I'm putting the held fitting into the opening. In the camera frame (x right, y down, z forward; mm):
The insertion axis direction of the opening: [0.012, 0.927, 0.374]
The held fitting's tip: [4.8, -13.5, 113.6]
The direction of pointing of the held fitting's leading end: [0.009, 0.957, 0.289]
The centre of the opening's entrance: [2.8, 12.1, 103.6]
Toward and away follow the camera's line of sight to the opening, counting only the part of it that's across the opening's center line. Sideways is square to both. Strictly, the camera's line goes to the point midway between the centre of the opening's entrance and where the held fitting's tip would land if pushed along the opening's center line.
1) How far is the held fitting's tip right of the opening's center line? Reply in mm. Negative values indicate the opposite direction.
1.6

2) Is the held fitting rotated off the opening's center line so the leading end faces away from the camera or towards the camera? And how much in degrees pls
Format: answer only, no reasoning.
5° towards

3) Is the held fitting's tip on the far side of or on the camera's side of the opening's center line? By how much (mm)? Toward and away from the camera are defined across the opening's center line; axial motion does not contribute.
19.0 mm to the far side
